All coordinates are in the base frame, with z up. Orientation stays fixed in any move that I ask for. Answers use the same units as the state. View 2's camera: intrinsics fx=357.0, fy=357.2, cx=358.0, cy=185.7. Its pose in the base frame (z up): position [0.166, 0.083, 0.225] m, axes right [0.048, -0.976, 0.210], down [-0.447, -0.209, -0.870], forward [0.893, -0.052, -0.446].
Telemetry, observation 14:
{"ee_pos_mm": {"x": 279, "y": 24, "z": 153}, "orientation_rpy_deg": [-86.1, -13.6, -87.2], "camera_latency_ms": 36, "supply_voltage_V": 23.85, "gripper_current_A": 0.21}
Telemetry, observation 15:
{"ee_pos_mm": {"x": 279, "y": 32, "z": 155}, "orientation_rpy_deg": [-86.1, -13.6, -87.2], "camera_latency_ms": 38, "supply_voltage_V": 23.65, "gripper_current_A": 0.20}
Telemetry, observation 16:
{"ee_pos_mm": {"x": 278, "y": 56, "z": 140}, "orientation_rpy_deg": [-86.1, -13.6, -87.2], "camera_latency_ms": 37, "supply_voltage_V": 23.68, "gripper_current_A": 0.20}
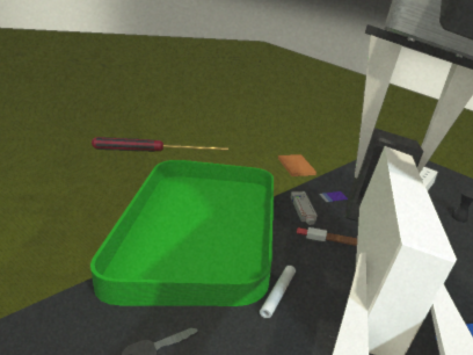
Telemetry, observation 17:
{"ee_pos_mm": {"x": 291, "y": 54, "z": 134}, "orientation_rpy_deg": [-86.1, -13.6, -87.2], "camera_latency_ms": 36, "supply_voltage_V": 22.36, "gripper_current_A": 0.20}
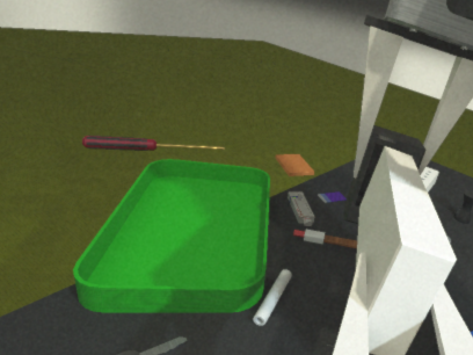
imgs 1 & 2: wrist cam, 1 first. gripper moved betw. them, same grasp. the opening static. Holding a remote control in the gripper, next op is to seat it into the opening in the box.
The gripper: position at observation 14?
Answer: {"x": 279, "y": 24, "z": 153}

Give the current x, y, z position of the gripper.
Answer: {"x": 291, "y": 54, "z": 134}

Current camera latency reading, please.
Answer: 36 ms

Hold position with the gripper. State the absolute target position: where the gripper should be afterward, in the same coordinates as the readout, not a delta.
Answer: {"x": 291, "y": 54, "z": 134}
